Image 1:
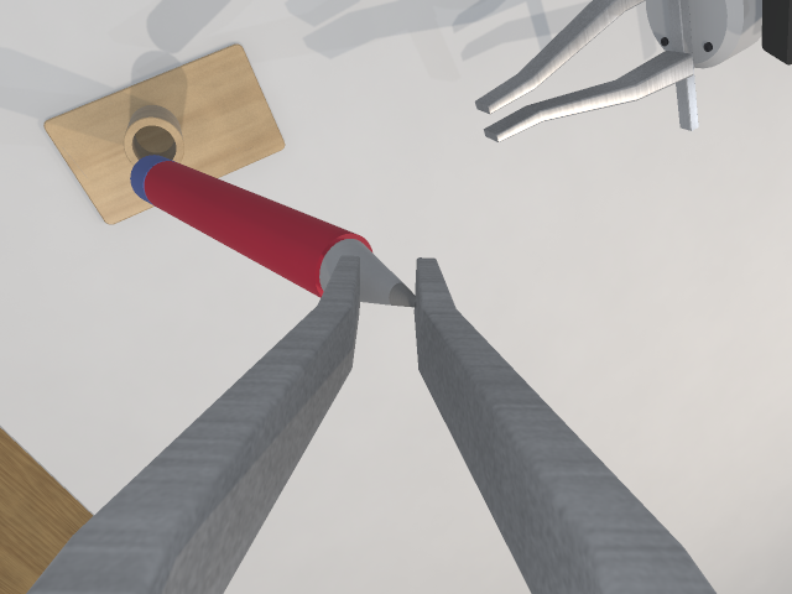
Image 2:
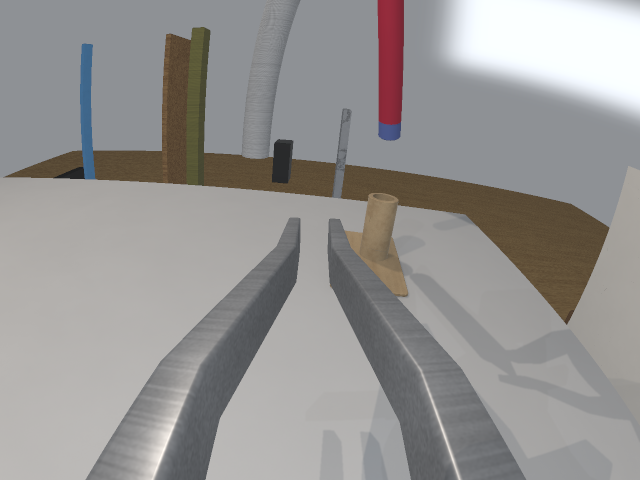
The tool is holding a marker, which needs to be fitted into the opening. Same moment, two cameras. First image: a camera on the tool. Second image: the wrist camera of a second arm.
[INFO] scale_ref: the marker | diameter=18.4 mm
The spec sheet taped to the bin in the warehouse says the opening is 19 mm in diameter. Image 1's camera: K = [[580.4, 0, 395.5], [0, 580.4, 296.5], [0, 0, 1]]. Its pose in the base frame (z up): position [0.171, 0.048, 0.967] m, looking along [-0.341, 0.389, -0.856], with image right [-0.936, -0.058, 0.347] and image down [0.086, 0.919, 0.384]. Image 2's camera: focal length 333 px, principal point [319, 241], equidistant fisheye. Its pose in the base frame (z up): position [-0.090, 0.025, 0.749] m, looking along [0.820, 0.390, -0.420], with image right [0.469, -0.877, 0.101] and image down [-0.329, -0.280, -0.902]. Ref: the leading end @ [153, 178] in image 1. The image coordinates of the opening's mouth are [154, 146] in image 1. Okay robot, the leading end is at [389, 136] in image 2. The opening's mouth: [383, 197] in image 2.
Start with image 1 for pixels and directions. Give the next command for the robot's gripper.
Tilt the marker's back end 21.8° left, pivoting on its leading end. Move the marker 3.7 mm up in the image. Then push it straight in.

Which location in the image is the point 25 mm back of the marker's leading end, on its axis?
[181, 191]

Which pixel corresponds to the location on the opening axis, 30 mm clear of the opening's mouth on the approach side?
[153, 158]

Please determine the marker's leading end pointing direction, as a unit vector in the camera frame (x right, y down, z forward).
[-0.67, -0.32, 0.67]

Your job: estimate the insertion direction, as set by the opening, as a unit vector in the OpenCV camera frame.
[-0.35, -0.38, 0.86]

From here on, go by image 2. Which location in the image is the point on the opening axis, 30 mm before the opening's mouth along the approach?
[389, 163]

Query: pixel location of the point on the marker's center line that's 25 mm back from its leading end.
[390, 108]

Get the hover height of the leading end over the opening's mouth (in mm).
52.5

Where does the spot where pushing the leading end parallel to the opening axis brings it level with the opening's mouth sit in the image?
[379, 196]

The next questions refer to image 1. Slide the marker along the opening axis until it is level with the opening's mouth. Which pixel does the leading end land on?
[154, 154]

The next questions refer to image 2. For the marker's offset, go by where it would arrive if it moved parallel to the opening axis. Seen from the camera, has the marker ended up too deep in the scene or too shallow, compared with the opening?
Too deep

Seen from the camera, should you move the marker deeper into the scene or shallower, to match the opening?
Shallower
